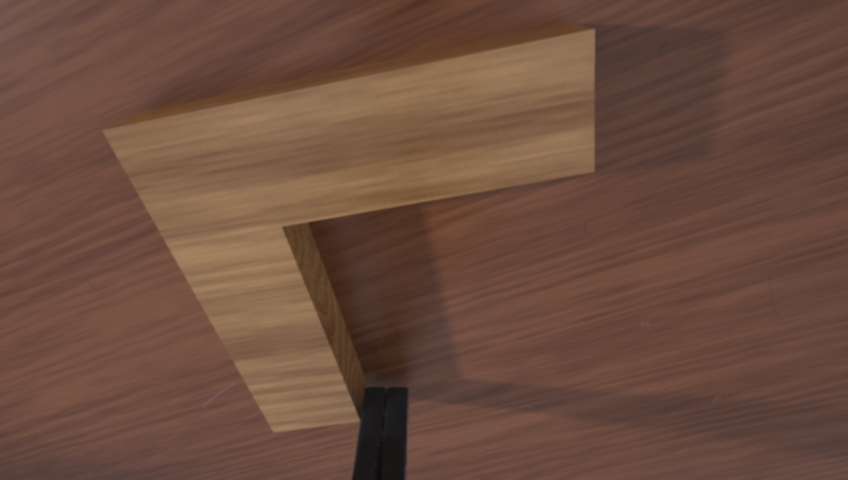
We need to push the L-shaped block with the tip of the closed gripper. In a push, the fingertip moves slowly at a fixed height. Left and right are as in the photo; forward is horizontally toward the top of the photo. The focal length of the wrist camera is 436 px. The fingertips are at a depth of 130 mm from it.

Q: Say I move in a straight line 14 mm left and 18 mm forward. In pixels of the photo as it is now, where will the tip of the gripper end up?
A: (334, 352)

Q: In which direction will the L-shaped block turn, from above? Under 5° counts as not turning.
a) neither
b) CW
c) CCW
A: b

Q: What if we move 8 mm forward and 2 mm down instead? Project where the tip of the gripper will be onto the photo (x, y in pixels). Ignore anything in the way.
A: (386, 373)

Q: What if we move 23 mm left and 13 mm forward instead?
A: (303, 366)

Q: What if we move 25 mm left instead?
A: (303, 399)

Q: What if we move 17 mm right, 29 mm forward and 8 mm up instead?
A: (448, 344)
